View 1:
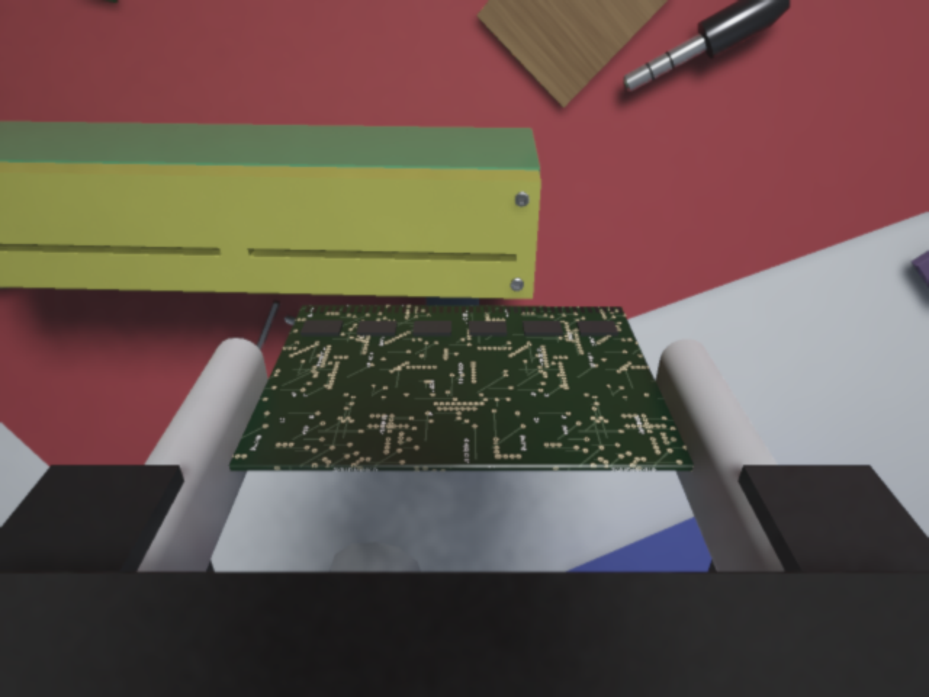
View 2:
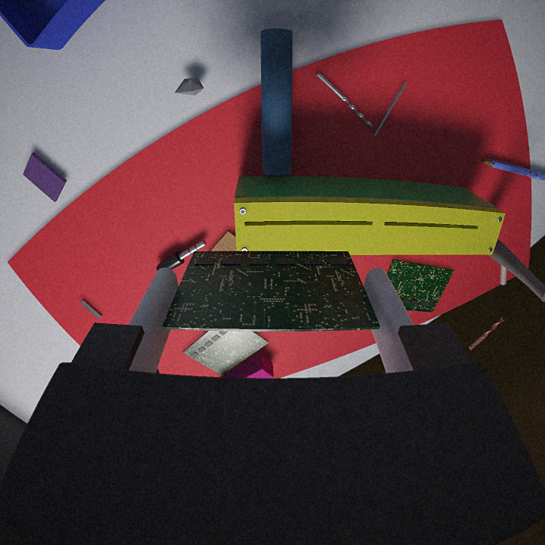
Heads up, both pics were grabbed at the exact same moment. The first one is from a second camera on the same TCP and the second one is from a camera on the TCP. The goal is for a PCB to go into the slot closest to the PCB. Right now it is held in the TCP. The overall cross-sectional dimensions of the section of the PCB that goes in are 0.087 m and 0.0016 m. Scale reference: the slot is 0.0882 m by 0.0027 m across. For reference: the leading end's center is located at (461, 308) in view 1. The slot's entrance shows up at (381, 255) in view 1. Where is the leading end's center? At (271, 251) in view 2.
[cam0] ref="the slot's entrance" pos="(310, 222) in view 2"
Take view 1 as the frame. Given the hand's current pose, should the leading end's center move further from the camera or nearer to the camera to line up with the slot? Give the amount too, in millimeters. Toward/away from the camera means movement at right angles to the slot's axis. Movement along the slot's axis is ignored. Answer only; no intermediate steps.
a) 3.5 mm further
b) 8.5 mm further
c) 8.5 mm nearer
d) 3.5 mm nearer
b
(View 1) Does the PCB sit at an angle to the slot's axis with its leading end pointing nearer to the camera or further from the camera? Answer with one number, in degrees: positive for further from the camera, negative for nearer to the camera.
1
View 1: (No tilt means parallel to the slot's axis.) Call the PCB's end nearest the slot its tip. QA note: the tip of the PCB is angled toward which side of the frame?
Left
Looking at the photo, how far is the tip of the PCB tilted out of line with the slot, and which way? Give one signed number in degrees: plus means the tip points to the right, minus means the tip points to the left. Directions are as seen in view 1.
-3°
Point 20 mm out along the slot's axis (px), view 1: (370, 283)
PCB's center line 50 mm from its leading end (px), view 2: (271, 309)
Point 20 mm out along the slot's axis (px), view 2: (316, 235)
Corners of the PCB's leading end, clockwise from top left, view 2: (197, 251), (344, 251), (344, 253), (198, 253)
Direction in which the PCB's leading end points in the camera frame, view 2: [0.00, -0.54, 0.84]
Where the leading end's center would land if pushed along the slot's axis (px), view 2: (268, 225)
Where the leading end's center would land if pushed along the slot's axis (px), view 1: (467, 253)
